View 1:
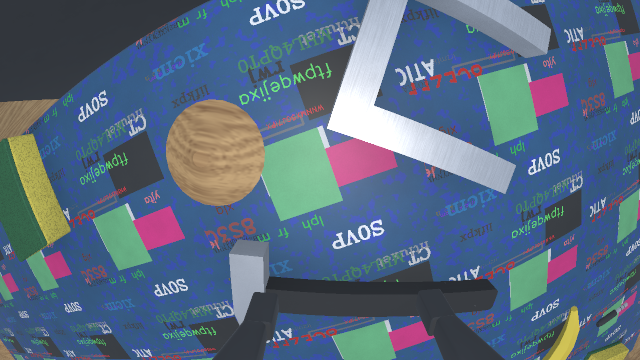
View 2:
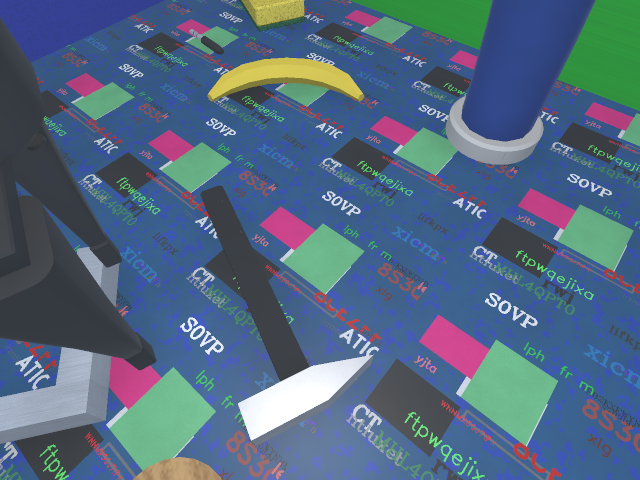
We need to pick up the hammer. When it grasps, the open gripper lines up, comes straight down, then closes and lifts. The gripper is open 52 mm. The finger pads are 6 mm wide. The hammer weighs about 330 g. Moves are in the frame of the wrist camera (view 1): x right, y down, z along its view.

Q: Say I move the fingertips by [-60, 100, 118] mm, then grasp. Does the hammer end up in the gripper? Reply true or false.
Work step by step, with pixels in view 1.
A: Open fingertips: [232, 347] and [292, 352]
Their height above the table: 8 mm
Way in: clear.
Between the pads: nothing. They close 11 mm to the side of it.
Answer: false

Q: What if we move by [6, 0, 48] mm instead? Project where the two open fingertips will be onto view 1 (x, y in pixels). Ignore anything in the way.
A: [302, 265] and [399, 264]

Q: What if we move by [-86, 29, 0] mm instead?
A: [107, 334] and [201, 356]

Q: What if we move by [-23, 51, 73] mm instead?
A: [261, 327] and [340, 329]

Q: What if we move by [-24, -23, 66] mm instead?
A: [252, 217] and [341, 218]

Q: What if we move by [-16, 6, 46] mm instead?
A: [260, 276] and [359, 277]

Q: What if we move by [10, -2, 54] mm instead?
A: [309, 259] and [403, 258]

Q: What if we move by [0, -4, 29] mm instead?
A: [286, 269] and [398, 268]
